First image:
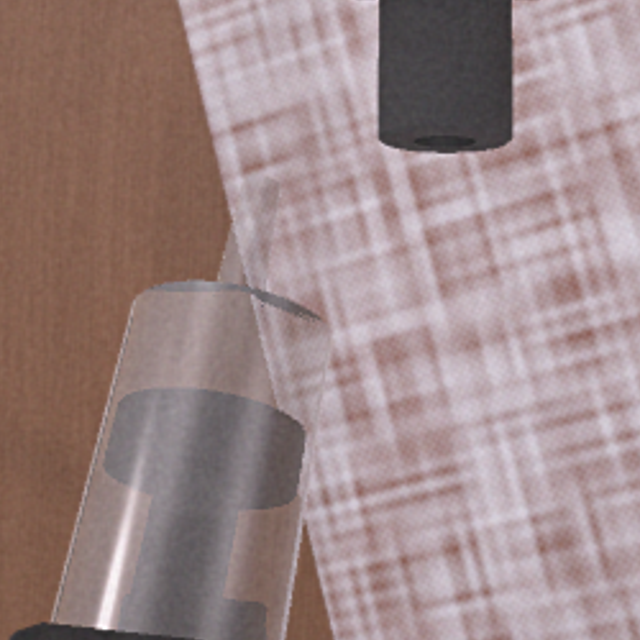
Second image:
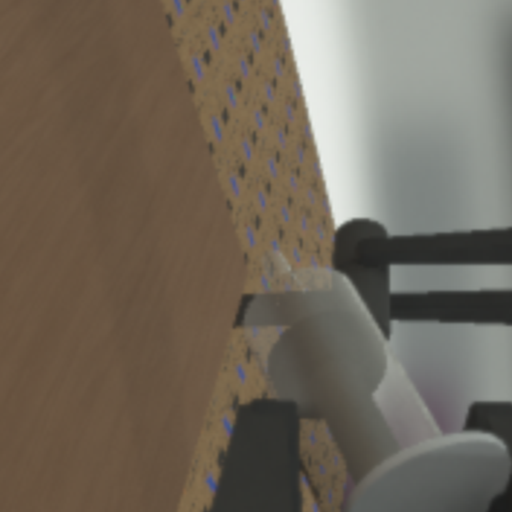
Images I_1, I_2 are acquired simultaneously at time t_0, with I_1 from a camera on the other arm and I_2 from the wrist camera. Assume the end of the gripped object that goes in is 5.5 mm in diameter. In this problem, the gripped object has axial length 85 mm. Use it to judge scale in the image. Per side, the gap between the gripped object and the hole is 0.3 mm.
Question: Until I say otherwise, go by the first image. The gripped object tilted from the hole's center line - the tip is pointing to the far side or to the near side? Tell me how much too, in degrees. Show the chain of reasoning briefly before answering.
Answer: If it were straight, the gripped object would be seen about 81° from end-on
It's seen about 60° from end-on
Its back end leans 81 - 60 = 21° to the near side, so its tip points to the far side
=> Far side, 21 degrees
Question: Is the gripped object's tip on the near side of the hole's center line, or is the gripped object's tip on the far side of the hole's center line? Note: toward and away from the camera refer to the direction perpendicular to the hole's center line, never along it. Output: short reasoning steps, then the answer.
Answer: The first image: tip at [261, 185], hole at [444, 141]
The second image: tip at [271, 258], hole at [359, 335]
Let g be the gap along the axis, d the offset away from the first image's camera, and s the offset to the right in the first image
s ≈ -19.3 mm
In the first image it looks 5.2 mm out along the axis: 0.98 g + 0.19 d + 0.02 s = 5.2
In the second image it looks -17.5 mm across the axis (right is positive): -0.98 d - 0.17 s = -17.5
Solving: g = 1.6 mm, d = 21.2 mm
=> Far side
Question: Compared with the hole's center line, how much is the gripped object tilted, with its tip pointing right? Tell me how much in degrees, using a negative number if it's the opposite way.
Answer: 7
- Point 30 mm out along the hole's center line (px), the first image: [442, 452]
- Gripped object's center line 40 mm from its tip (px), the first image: [189, 534]
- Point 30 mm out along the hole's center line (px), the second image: [355, 449]
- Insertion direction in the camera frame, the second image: [0.12, -0.69, 0.71]
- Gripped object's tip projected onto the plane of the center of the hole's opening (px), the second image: [272, 253]
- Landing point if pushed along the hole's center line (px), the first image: [262, 172]
